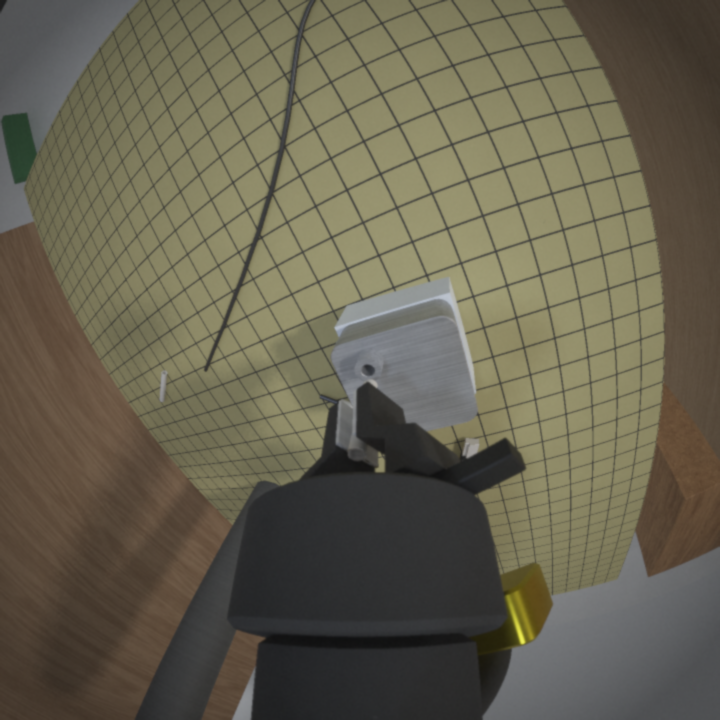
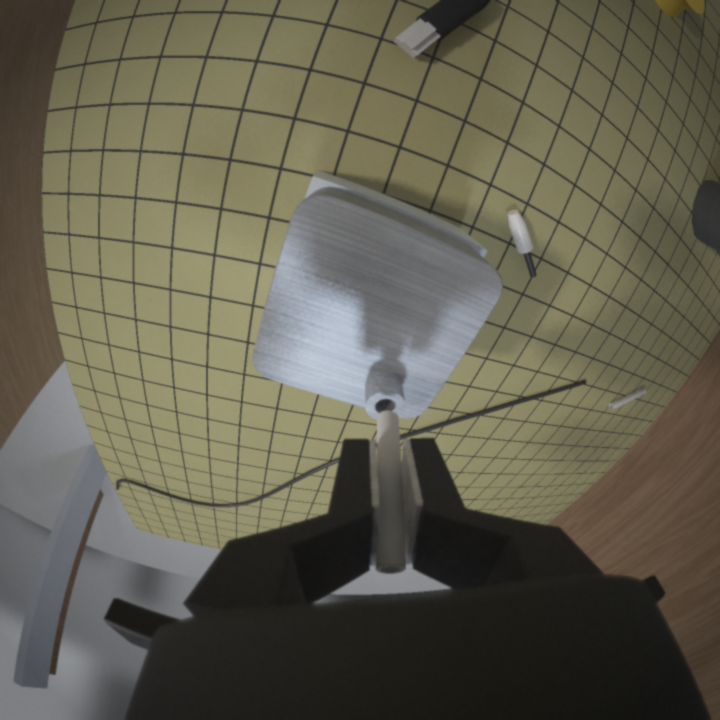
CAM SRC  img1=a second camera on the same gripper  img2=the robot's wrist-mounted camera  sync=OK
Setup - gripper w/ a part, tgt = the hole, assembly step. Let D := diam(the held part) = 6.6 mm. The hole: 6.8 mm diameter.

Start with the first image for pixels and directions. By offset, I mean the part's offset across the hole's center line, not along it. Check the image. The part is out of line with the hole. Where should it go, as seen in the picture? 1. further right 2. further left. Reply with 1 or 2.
2

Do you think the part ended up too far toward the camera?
No

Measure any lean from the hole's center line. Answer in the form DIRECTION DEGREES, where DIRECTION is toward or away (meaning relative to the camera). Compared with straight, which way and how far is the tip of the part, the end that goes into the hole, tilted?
away 1.9

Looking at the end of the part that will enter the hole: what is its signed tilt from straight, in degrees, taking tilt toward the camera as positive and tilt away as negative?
-1.9°
